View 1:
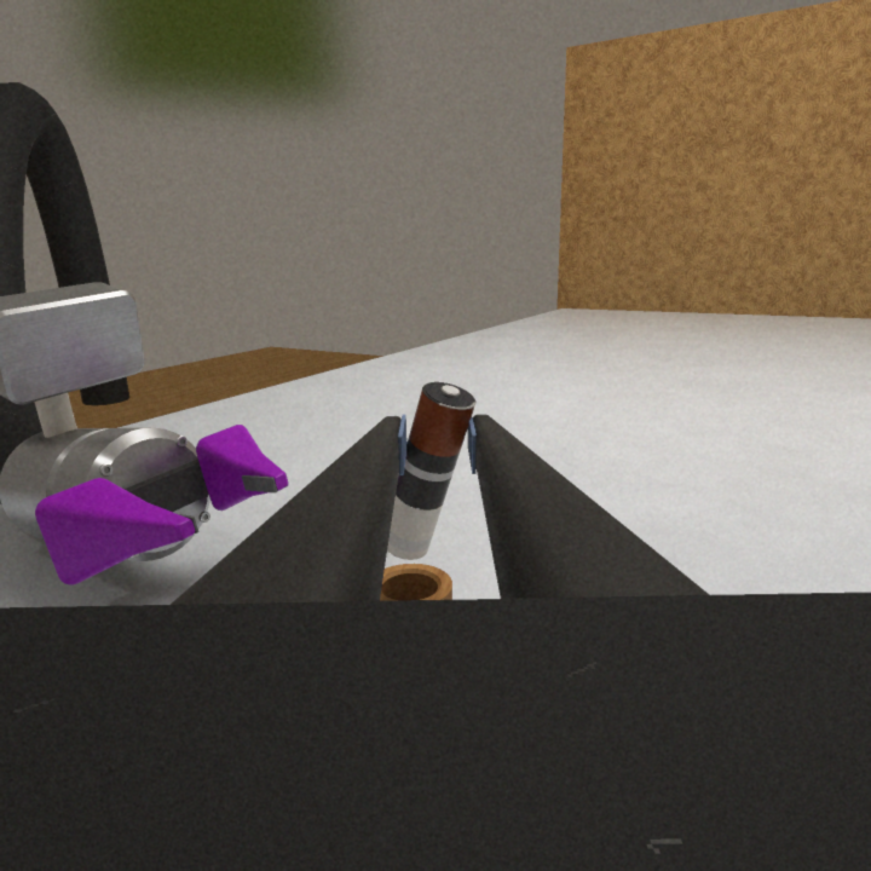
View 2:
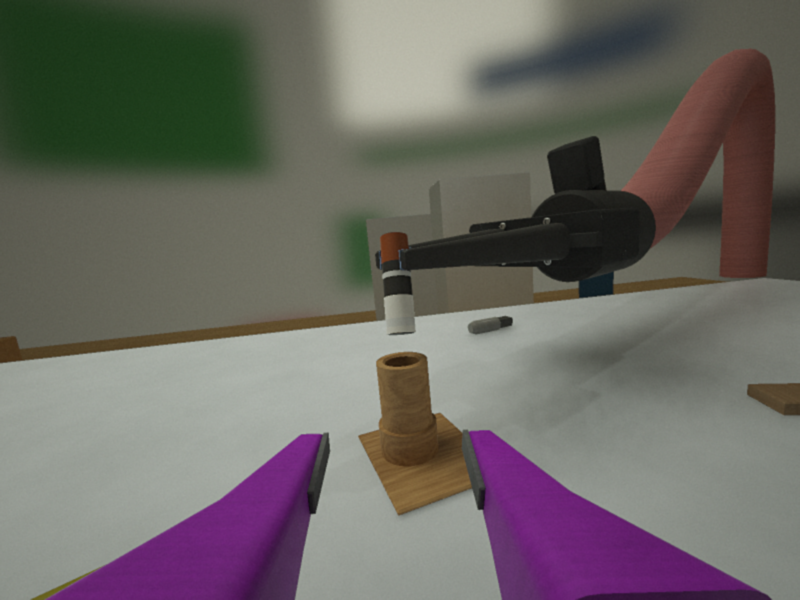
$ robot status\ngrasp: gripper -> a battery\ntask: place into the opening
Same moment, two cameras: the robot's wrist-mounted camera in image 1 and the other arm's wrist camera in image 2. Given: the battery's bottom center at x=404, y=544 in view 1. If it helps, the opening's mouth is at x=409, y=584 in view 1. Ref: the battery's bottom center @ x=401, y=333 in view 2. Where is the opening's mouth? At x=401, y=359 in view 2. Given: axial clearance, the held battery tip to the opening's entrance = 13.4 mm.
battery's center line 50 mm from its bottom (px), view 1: x=449, y=394
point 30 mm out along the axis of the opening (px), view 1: x=406, y=490
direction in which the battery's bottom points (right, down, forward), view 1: [-0.26, 0.85, 0.47]
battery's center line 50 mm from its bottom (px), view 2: x=393, y=236
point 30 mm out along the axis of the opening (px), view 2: x=395, y=300
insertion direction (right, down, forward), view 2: [0.09, 0.98, 0.17]
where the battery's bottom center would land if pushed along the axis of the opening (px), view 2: x=403, y=360
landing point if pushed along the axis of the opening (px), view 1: x=405, y=585
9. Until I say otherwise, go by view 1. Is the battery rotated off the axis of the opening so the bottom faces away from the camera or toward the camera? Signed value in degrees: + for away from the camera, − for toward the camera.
13
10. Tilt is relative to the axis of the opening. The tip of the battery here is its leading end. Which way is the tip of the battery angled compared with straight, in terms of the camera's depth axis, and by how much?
Away from the camera, 13°
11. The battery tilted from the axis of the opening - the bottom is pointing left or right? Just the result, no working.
left
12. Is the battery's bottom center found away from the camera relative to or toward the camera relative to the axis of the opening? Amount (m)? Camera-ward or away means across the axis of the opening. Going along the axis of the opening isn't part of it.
toward, 0.0005 m
